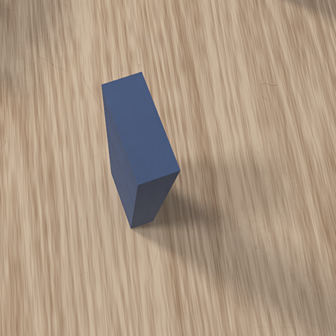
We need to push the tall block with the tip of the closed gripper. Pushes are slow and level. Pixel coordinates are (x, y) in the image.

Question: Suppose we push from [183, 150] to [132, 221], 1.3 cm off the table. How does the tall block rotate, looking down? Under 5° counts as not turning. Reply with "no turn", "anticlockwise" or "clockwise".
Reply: clockwise

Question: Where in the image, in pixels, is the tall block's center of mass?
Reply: [134, 172]

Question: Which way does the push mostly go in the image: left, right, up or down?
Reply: down
